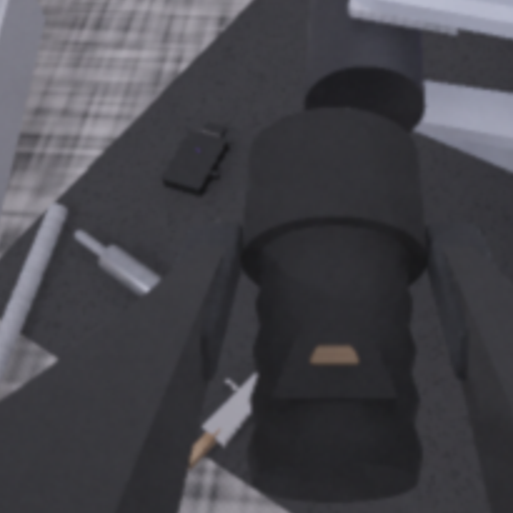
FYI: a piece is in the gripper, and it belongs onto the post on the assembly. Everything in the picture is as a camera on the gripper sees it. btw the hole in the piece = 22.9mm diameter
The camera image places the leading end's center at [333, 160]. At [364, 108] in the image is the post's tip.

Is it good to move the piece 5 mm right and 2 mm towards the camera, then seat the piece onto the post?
Yes. It's already straight, so go ahead.

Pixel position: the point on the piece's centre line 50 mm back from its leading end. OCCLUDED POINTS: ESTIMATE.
[334, 451]

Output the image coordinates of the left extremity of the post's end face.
[303, 108]

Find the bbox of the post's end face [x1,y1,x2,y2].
[303, 65, 425, 146]

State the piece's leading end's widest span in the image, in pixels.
170 px

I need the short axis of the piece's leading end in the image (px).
99 px

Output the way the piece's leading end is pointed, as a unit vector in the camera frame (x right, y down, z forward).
[0.00, -0.81, 0.59]

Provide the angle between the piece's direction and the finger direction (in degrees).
37°

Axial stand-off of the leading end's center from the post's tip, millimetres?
10 mm

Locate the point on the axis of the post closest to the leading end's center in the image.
[364, 152]

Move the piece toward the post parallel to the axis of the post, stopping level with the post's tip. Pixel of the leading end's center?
[334, 116]
